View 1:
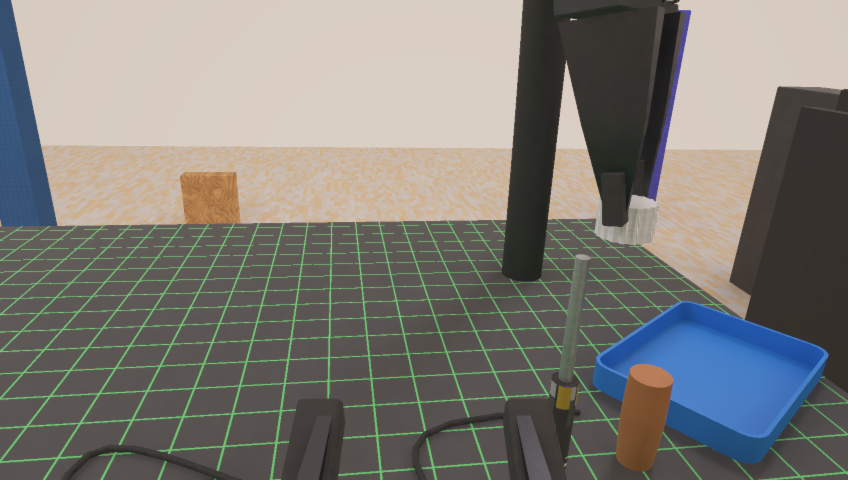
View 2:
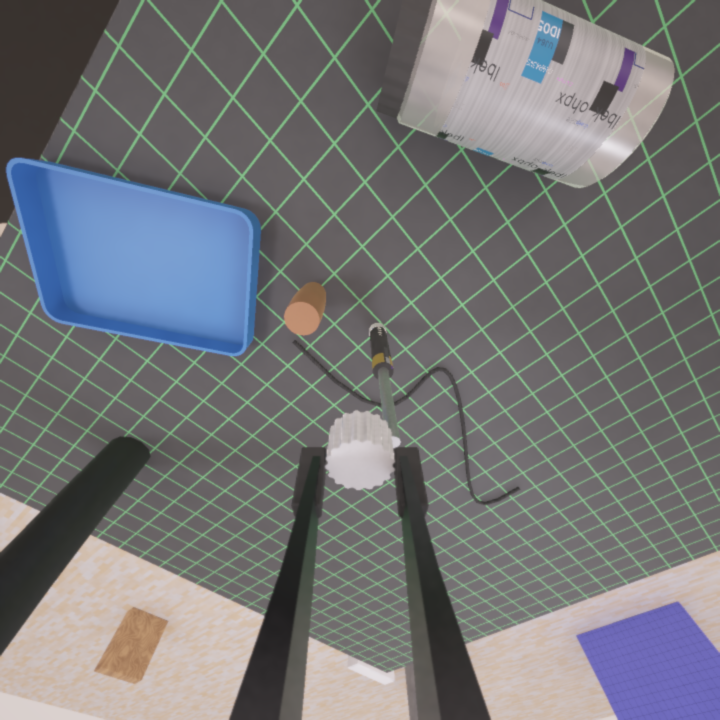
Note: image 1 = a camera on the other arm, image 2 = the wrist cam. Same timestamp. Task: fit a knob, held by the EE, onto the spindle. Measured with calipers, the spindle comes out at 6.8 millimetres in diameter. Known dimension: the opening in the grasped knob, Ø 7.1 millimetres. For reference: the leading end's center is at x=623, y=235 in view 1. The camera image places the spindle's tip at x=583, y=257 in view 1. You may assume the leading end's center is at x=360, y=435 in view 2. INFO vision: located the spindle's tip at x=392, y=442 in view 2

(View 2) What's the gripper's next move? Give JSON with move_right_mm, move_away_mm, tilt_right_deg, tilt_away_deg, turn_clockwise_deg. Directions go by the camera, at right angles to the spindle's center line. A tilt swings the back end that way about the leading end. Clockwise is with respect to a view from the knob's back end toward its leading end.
{"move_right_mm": 13.9, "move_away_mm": 13.6, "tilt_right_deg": 1, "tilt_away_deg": -1, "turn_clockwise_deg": 0}
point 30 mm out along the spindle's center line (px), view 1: x=592, y=193
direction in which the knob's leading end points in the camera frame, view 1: [-0.03, 0.94, 0.34]
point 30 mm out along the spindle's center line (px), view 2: x=400, y=498
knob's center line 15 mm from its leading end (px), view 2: x=360, y=463
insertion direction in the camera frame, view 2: [0.00, -0.46, 0.89]
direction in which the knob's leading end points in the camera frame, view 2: [0.01, -0.48, 0.88]
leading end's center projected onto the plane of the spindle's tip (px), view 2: x=360, y=420
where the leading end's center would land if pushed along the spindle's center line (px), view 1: x=620, y=254

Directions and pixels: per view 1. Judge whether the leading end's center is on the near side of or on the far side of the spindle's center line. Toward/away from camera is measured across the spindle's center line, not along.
far side

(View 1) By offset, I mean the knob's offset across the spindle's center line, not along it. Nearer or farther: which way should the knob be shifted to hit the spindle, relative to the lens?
Nearer
